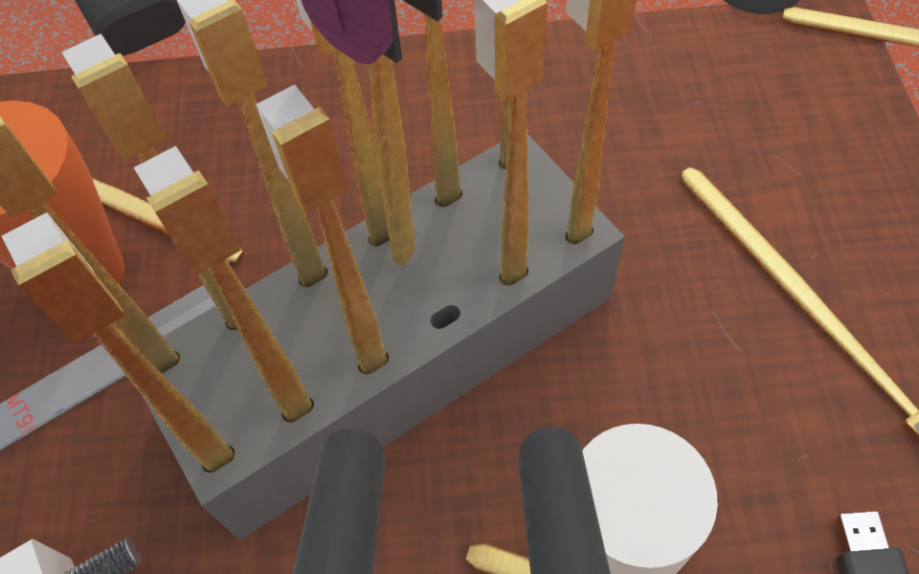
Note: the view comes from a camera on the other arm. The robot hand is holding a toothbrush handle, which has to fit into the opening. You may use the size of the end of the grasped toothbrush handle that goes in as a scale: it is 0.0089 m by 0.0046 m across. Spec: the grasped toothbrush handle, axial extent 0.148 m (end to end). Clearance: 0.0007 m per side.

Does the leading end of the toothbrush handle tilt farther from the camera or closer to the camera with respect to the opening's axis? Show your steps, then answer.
If it were straight, the toothbrush handle would be seen about 32° from end-on
It's seen about 28° from end-on
Its rear end leans 32 - 28 = 4° closer to the camera, so its leading end points farther from the camera
=> farther
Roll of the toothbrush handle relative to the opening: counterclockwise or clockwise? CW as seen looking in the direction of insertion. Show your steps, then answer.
Across its leading end, its midline runs from (399, 264) to (409, 252)
Matched to the opening, that would run from (397, 262) to (411, 254)
So it's rolled about 17° counterclockwise
=> counterclockwise
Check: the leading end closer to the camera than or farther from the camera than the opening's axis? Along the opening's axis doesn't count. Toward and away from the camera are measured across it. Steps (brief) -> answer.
Leading end at (404, 258), opening at (445, 316)
Gap along the axis ≈ 4.7 mm
Pushed straight in, it lands at (405, 266)
Its miss has a component of 56.2 px farther from the camera
Scale that way ≈ 2.7 px/mm
Offset = 56.2 / 2.7 = 20.8 mm
=> farther
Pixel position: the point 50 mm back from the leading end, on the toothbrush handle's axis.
(393, 173)
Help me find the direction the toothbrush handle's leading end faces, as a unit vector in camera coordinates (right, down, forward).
[0.00, 0.43, 0.90]
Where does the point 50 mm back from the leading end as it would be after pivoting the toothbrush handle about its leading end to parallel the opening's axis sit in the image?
(386, 163)
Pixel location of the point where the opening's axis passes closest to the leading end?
(444, 309)
